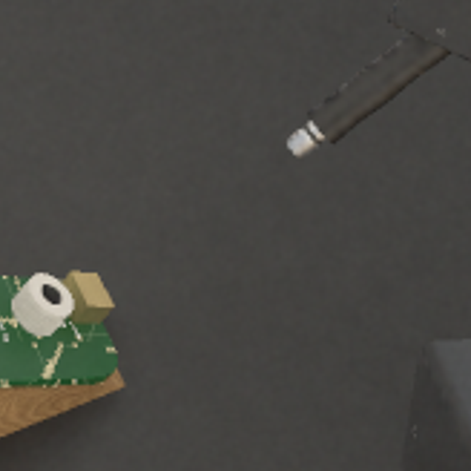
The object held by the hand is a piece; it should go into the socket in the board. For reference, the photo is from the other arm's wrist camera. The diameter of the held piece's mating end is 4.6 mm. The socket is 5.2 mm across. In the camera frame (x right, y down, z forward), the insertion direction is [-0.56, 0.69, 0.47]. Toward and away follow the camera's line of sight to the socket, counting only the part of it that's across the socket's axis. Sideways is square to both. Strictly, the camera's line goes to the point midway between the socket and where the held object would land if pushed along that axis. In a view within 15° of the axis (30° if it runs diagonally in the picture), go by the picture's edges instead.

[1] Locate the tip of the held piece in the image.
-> x=293, y=149
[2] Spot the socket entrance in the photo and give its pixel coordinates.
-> x=51, y=294
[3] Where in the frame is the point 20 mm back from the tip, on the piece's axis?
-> x=379, y=82
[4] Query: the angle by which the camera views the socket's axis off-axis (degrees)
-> 54
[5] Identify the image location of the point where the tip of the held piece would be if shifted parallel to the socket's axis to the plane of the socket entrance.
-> x=95, y=355
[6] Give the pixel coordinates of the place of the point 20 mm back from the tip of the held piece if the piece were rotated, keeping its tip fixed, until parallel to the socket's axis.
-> x=366, y=74
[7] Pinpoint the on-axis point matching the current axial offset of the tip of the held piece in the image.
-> x=237, y=86
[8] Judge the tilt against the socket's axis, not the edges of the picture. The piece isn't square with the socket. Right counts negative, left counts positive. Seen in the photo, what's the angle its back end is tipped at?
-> -8°
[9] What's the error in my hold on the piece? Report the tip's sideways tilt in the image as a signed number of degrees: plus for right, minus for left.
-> -8°
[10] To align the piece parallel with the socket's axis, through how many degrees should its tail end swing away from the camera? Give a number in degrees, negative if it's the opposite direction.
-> -11
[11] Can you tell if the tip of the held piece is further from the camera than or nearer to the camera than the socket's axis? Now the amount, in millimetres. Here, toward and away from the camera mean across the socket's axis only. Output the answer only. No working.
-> 5.0 mm nearer
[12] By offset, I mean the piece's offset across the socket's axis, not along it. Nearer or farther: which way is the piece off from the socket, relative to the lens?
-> Nearer
